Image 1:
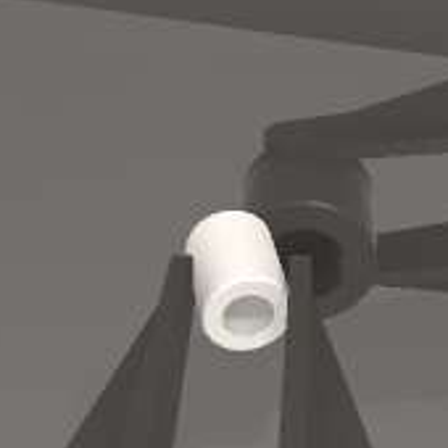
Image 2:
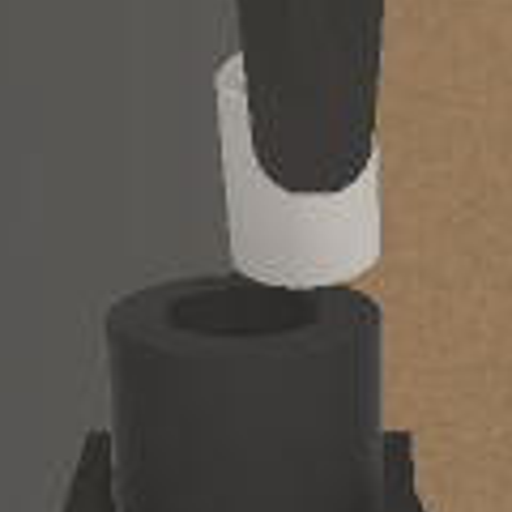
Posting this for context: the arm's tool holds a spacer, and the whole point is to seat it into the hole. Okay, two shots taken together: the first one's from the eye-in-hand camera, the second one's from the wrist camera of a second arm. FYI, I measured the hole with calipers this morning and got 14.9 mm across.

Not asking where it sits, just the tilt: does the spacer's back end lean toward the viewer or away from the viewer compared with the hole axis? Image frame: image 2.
toward
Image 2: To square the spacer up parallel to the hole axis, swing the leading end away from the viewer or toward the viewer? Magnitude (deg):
toward, 13°
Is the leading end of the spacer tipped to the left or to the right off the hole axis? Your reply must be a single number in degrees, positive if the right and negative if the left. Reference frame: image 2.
+3
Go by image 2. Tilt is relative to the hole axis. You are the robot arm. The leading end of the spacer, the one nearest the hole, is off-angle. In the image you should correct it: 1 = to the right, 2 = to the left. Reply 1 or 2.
2
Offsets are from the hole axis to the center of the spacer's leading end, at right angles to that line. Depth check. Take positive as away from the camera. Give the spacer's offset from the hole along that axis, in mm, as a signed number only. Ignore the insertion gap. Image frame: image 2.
+12
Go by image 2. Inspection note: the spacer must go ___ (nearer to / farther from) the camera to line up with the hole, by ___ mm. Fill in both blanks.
Nearer to, 12 mm
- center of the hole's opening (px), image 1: (304, 265)
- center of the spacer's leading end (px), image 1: (229, 246)
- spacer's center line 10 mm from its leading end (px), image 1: (238, 282)
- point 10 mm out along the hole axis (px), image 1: (303, 300)
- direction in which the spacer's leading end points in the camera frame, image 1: [-0.22, -0.58, 0.78]
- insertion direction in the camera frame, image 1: [0.01, -0.57, 0.82]
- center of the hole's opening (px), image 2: (243, 311)
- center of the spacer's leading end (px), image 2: (305, 250)
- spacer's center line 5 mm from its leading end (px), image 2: (302, 204)
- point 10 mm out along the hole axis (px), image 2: (240, 203)
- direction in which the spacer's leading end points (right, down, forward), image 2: [0.03, 0.82, 0.57]
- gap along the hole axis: 2 mm
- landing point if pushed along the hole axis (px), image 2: (306, 272)
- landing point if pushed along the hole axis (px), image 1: (230, 239)
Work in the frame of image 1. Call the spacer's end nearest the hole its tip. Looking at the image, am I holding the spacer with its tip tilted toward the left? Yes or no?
Yes
